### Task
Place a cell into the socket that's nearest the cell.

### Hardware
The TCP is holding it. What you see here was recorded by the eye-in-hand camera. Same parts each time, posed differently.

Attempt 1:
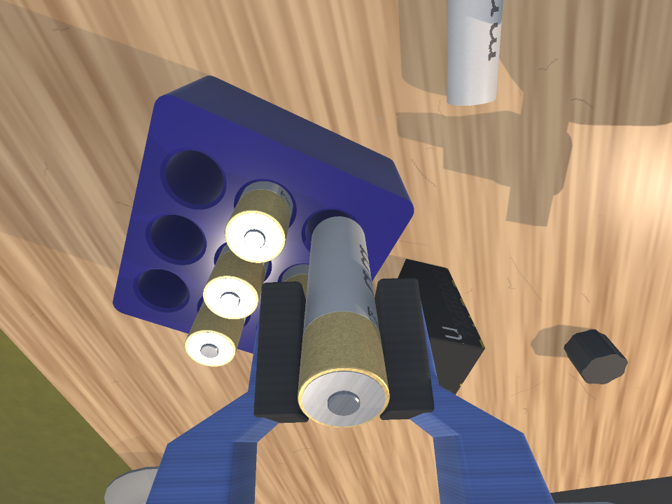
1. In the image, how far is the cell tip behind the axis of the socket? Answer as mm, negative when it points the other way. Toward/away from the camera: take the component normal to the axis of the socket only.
-2.2
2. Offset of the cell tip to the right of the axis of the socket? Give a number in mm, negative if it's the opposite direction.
2.4

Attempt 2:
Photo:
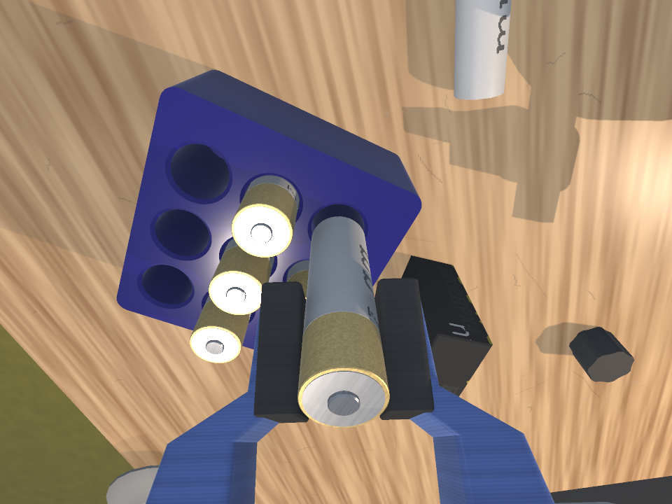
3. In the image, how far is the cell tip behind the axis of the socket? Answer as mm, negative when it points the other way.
0.0
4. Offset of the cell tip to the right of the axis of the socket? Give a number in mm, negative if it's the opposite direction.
0.0

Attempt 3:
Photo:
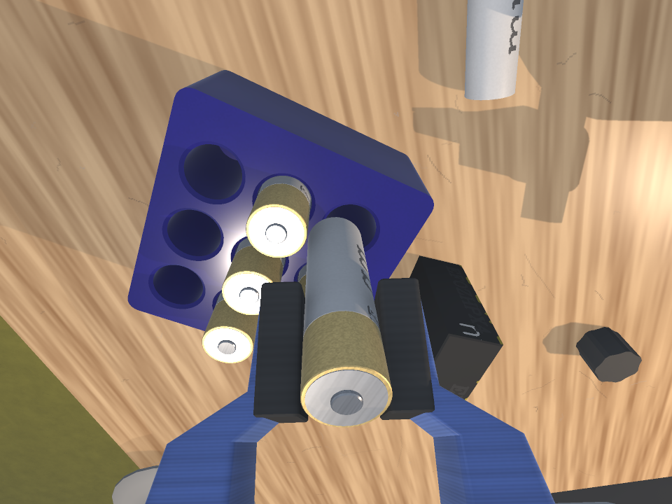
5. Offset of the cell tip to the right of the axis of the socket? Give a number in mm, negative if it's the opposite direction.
-5.5

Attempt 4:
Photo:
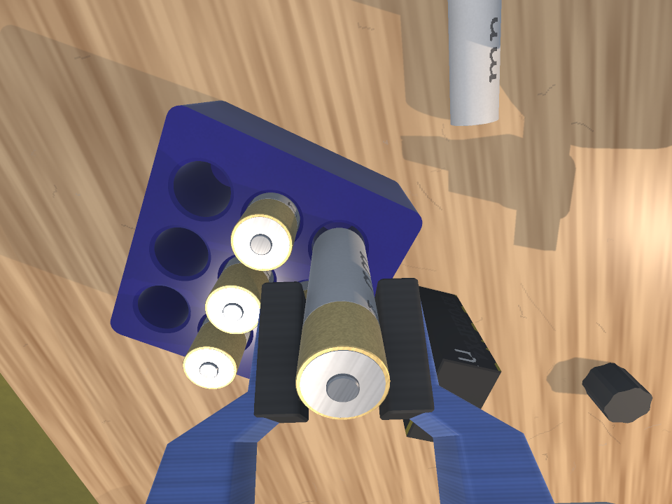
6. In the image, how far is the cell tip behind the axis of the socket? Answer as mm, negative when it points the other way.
-0.1
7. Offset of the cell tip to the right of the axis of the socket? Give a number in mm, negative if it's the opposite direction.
0.2
